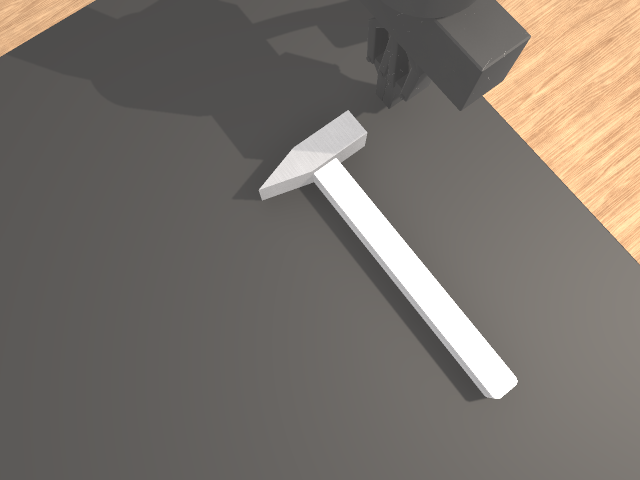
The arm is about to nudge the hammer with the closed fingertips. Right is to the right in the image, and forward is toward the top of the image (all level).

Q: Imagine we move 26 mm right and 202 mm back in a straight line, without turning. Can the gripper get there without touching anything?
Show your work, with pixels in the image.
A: Path of the gripper's tip: (391, 94) to (436, 341)
Height above the table: 11 mm to 12 mm
After 129 mm, a finger hits the hammer at (409, 251).
Answer: No
